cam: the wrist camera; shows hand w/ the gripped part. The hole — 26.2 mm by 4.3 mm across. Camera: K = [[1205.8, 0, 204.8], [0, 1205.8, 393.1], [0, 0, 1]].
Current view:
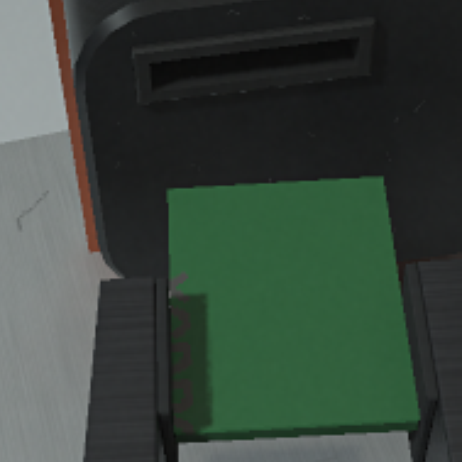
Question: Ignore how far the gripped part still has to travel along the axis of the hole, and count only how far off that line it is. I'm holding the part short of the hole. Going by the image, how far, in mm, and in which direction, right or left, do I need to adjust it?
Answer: 1.8 mm, right
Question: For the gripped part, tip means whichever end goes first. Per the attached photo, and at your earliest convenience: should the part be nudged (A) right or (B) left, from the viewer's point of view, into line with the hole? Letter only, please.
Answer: A
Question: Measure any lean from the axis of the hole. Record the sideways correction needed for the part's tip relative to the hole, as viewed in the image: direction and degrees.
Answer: Left, 7.9°
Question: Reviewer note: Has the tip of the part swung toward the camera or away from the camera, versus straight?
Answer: The tip has swung 5.5° toward the camera.
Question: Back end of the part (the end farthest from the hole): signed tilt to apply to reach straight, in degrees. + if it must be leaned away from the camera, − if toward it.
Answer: -5.5°
